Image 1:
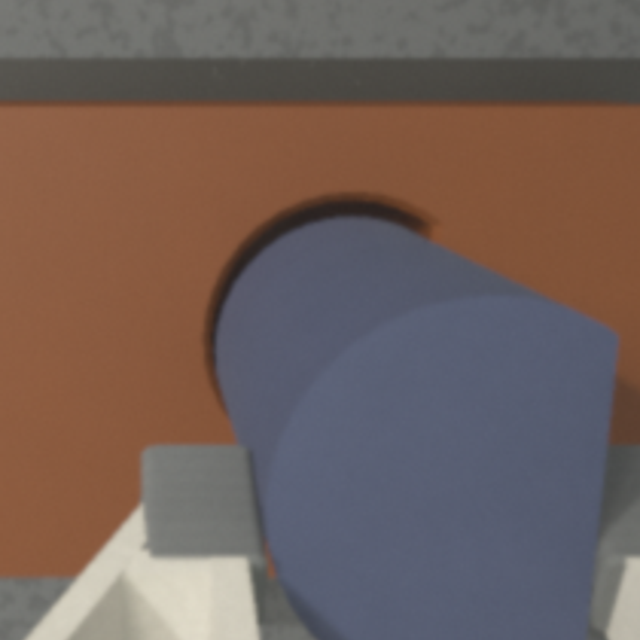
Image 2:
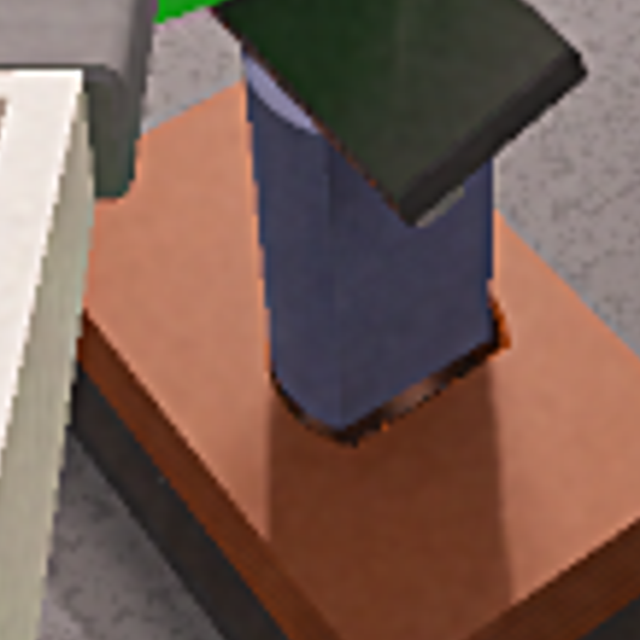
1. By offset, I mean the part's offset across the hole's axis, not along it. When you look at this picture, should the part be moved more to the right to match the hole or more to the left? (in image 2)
right

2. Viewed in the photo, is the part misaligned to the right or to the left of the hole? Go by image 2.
Left
